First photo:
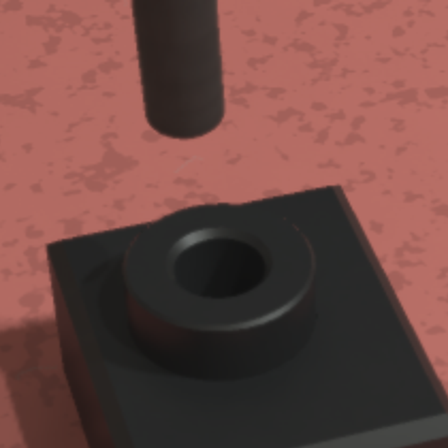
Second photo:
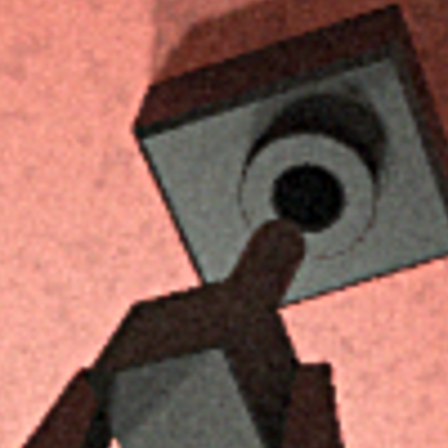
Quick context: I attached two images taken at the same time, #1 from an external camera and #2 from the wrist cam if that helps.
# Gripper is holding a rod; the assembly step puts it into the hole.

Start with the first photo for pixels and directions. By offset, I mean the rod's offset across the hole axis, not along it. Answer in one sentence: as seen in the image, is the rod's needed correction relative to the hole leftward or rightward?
Its needed correction is rightward.
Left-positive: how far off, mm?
2.4 mm
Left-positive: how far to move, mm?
-2.4 mm
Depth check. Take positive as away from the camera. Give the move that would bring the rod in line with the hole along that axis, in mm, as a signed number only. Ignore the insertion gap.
+2.4
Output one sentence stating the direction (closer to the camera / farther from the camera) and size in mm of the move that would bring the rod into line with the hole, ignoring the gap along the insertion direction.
Move it 2.4 mm farther from the camera.
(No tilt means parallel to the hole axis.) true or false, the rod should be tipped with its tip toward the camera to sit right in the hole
true
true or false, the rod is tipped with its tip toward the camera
false
